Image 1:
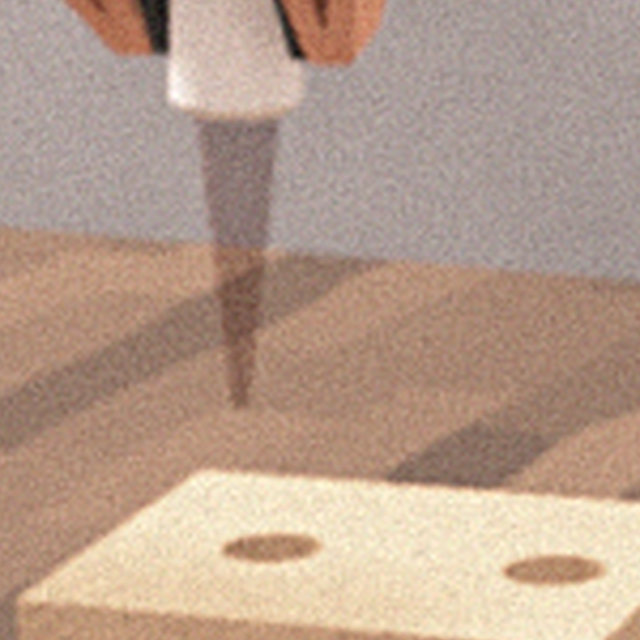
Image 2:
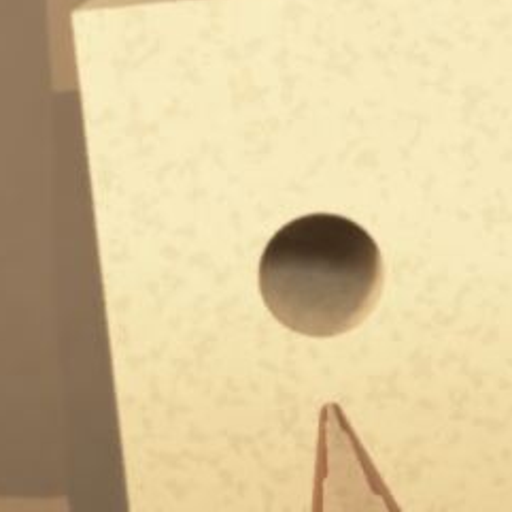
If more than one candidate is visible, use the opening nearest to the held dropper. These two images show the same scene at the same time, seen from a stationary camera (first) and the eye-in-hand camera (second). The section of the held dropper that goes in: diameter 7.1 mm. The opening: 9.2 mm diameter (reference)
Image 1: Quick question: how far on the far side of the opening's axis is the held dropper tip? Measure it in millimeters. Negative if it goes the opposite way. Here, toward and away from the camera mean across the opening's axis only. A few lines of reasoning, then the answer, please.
Image 1: tip at (240, 406), opening at (272, 547)
Image 2: tip at (330, 413), opening at (321, 275)
Let g be the gap along the axis, d the offset away from image 1's camera, and s the offset to the right in image 1
s ≈ -2.3 mm
In image 1 it looks 12.2 mm out along the axis: 0.96 g + 0.29 d = 12.2
In image 2 it looks 8.3 mm out along the axis: 0.28 g - 0.9 d - 0.34 s = 8.3
Solving: g = 13.9 mm, d = -4.0 mm
Answer: -4.0

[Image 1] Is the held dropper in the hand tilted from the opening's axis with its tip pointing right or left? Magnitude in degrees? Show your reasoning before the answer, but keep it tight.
Tip at (240, 406)
30 mm back along its center line: (237, 63)
If it were straight, that would be at (224, 63)
The difference has a component of 12.4 px right
At about 11.89 px/mm, that's 12.4 / 11.89 = 1.0 mm
Its rear end leans asin(1.0 / 30) = 2° that way, so its tip points left
Answer: left, 2°
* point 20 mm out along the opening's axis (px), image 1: (263, 325)
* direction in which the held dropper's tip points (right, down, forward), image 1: [0.02, 0.96, 0.27]
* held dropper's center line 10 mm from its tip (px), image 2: (346, 481)
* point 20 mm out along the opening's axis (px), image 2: (336, 375)
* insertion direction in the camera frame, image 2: [-0.03, -0.10, 1.00]
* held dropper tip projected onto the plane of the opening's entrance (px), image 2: (321, 338)
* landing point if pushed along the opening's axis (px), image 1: (247, 562)

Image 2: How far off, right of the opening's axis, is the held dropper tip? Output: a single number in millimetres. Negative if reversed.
-0.6
